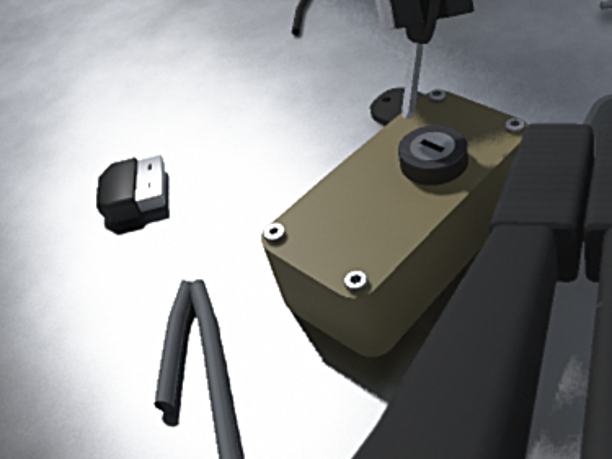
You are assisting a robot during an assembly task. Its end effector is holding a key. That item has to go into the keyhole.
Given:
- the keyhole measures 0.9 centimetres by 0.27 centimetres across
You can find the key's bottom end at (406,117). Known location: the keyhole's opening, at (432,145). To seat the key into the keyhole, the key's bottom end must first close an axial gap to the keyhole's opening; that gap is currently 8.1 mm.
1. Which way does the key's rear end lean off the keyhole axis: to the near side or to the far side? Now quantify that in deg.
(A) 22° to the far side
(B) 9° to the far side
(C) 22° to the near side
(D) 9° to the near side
A

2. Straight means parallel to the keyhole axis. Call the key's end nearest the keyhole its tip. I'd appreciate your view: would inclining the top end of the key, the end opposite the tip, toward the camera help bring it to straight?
Yes
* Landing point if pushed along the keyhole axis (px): (409,137)

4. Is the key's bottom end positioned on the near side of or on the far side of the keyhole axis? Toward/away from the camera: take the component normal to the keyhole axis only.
Far side

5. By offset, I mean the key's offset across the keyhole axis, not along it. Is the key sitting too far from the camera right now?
Yes
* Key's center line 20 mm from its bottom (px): (414,55)

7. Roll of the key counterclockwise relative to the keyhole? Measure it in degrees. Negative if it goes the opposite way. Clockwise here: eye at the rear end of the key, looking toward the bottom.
-34

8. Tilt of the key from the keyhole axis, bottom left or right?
Left

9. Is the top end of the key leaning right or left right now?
Right
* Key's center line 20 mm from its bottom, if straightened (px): (400,64)

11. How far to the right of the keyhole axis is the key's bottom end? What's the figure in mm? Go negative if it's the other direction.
-7.1

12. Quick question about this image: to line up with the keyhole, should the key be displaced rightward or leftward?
It should be displaced rightward.
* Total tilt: 26°
